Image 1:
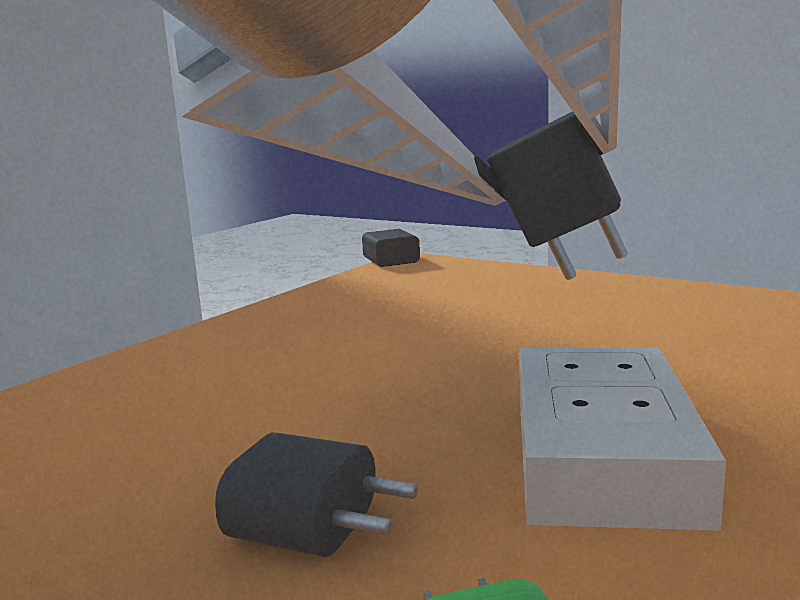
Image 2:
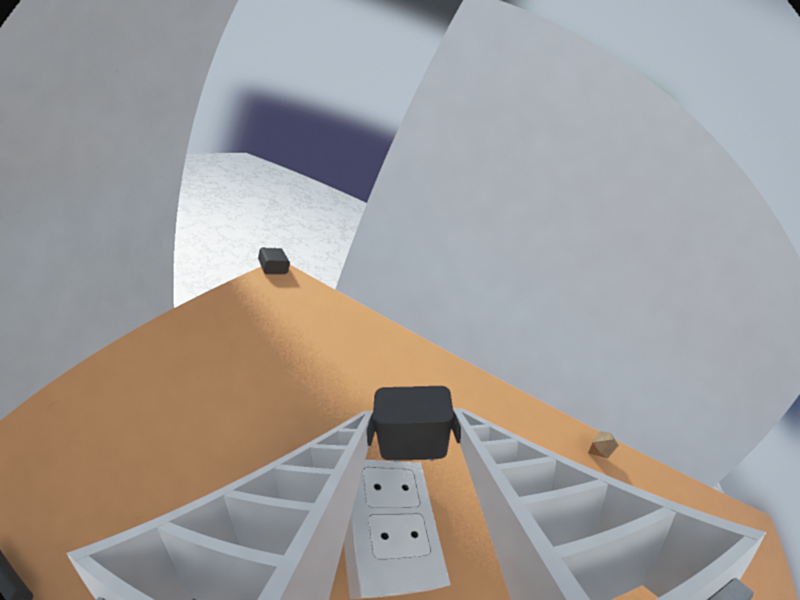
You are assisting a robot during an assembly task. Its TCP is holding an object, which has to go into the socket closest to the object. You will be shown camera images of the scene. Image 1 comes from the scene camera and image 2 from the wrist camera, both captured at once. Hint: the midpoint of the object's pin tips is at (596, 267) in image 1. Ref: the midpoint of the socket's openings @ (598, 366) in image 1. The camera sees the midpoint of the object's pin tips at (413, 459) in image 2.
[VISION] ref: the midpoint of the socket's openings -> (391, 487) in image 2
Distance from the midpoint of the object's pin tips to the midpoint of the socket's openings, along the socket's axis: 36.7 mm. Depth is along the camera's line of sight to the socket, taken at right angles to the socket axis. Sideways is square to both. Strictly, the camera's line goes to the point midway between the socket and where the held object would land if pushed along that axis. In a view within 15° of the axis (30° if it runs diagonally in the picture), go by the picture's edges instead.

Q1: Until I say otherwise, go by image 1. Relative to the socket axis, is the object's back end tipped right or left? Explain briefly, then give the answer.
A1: Tip at (596, 267)
50 mm back along its center line: (535, 139)
If it were straight, that would be at (599, 121)
The difference has a component of 64.5 px left
At about 3.03 px/mm, that's 64.5 / 3.03 = 21.3 mm
Its back end leans asin(21.3 / 50) = 25° that way, so its tip points right
Answer: Left

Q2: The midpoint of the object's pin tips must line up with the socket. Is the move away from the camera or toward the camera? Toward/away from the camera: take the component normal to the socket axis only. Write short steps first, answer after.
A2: Image 1: tip at (596, 267), socket at (598, 366)
Image 2: tip at (413, 459), socket at (391, 487)
Let g be the gap along the axis, d the offset away from image 1's camera, and s the offset to the right in image 1
s ≈ -1.2 mm
In image 1 it looks 34.8 mm out along the axis: 0.93 g + 0.36 d = 34.8
In image 2 it looks -1.9 mm across the axis (right is positive): -0.63 d + 0.77 s = -1.9
Solving: g = 36.8 mm, d = 1.5 mm
Answer: Toward

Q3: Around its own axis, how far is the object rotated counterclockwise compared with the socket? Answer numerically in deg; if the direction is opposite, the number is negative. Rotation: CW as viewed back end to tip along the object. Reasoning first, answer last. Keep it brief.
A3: Across its tip, its midline runs from (566, 279) to (628, 254)
Matched to the socket, that would run from (566, 281) to (627, 252)
So it's rolled about 9° clockwise
Answer: -9
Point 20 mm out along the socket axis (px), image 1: (599, 313)
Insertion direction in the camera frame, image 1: [0.05, 0.96, 0.27]
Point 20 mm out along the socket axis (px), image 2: (404, 474)
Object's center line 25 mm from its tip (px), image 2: (413, 436)
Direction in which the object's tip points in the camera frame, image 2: [0.03, 0.82, 0.57]
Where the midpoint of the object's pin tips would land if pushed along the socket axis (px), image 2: (389, 485)
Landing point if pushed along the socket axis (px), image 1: (594, 364)
